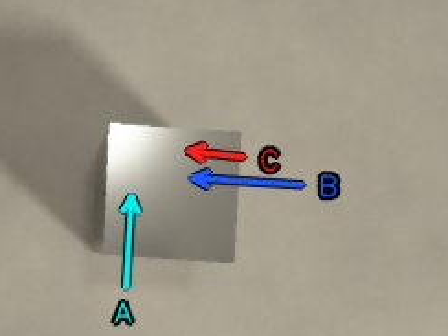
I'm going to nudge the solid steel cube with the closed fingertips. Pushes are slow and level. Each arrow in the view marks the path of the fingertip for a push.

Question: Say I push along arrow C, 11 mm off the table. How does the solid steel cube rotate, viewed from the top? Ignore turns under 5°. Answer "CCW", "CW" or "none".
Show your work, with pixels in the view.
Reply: The push goes from [243, 157] to [188, 151].
In the view, it goes mostly left.
The center of mass is at [157, 198]. Projected to the push's height, it's at [150, 201].
The push's line passes above the center of mass.
Pushing left, above the center of mass, turns it counterclockwise.
Answer: CCW
